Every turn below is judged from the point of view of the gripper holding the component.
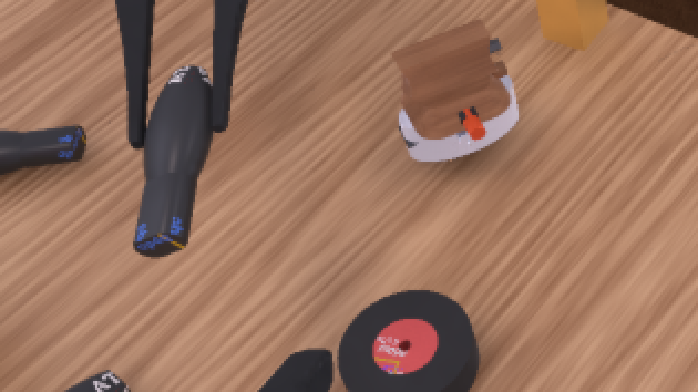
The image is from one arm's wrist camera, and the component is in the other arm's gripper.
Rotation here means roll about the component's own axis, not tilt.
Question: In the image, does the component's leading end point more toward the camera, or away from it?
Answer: toward

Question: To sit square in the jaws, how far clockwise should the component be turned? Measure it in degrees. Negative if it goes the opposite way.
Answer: -23.9
